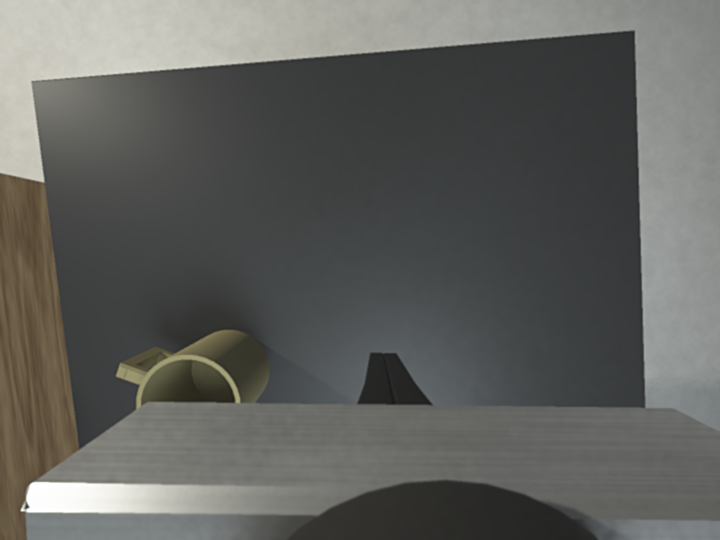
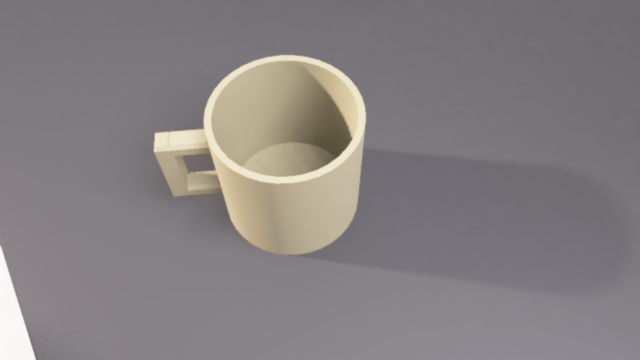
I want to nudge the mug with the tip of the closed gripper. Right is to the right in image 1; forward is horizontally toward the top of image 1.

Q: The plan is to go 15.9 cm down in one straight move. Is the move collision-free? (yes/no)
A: yes
